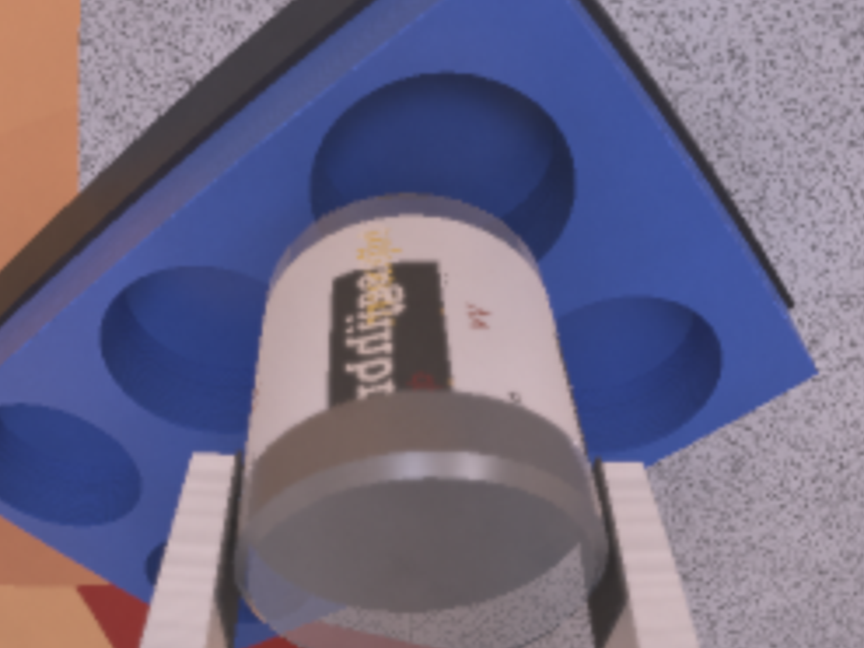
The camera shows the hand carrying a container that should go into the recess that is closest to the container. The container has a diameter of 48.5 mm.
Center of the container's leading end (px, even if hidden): (405, 306)
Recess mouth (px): (443, 194)
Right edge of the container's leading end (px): (531, 297)
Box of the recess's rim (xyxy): [310, 72, 575, 298]
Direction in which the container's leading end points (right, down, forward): [0.00, -0.60, 0.80]
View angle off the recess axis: 33°
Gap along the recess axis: 18.1 mm
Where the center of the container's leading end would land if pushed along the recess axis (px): (404, 246)
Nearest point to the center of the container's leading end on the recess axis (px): (449, 253)
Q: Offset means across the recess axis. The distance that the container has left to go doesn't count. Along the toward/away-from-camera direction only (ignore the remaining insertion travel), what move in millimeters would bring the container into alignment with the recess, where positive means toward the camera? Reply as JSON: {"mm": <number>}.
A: {"mm": 11.1}
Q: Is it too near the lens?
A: No
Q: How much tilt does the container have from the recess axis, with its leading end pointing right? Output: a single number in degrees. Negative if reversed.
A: -2
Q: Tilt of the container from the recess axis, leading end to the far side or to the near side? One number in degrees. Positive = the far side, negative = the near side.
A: 2
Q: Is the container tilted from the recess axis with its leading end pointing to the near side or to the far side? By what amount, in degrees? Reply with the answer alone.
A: Far side, 2°
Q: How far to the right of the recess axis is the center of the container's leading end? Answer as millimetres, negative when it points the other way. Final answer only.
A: -7.9
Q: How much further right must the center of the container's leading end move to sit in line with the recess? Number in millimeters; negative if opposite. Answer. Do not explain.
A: 7.9
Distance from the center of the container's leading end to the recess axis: 13.7 mm
